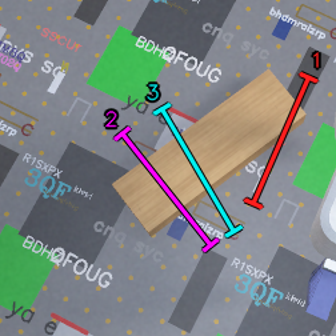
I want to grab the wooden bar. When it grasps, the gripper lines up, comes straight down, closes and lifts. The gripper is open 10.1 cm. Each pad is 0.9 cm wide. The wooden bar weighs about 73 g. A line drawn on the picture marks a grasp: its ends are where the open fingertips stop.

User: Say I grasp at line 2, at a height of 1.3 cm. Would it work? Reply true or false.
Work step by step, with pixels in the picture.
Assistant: Open fingertips: [122, 133] and [210, 245]
Way in: clear.
The fingers overlap it by 0.9 cm from their tips.
Width at the pads: 4.1 cm
Once gripped, the pads press on it head-on.
Weight: about 73 g
Center of mass: [210, 152], 4.1 cm horizontally from the middle of where it's gripped
The pads can hold that.
Answer: true
